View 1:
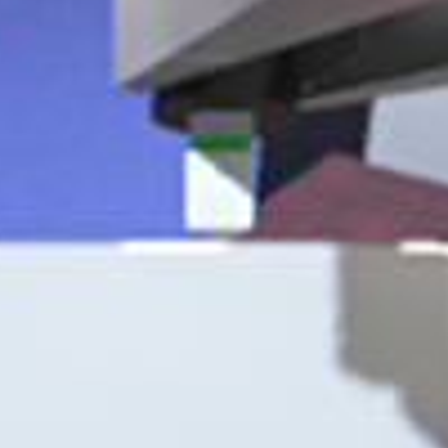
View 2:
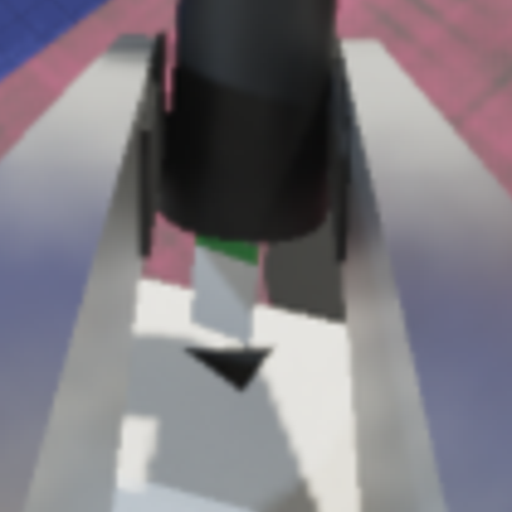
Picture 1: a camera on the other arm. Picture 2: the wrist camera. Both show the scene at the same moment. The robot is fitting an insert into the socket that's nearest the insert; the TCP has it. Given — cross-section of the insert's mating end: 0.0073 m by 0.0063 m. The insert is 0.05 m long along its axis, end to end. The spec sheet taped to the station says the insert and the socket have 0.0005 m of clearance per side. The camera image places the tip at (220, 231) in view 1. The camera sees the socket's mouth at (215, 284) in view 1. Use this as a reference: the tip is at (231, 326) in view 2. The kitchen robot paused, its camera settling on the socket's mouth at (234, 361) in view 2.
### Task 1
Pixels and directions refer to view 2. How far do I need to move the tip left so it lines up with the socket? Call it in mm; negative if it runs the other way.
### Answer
-0.5

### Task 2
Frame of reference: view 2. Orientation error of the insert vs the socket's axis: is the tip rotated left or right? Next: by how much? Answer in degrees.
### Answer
2 deg left

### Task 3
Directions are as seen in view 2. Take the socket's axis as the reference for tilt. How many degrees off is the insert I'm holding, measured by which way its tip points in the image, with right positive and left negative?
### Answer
-2°

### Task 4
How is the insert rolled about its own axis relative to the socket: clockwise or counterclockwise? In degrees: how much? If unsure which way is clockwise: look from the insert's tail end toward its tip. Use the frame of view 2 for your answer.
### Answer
Unclear from this view: probably between 3 deg counterclockwise and 34 deg counterclockwise. I'd look again from closer, or from another side.

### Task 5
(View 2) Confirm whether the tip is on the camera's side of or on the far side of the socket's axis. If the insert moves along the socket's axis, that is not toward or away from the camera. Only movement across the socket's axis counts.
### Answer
camera's side

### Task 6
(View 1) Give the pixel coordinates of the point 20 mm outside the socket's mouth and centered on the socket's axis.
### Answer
(213, 120)

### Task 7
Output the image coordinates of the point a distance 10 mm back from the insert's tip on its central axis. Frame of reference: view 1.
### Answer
(222, 148)

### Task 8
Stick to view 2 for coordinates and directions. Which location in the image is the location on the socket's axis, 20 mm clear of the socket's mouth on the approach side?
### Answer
(242, 185)

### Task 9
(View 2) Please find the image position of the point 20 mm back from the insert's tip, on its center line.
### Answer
(245, 145)

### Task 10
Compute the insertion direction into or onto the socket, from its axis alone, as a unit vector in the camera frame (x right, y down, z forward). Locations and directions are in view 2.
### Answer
[-0.04, 0.97, 0.24]

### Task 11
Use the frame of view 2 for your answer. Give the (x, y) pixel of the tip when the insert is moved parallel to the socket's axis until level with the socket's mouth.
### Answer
(228, 376)

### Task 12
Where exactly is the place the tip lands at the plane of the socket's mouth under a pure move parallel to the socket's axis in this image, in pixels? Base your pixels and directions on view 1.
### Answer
(221, 280)
